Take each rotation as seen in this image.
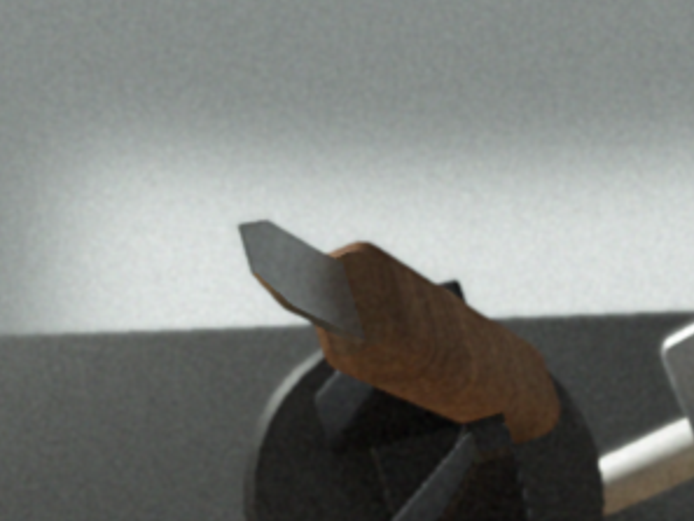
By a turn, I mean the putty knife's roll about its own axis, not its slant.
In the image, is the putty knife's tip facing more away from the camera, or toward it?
toward
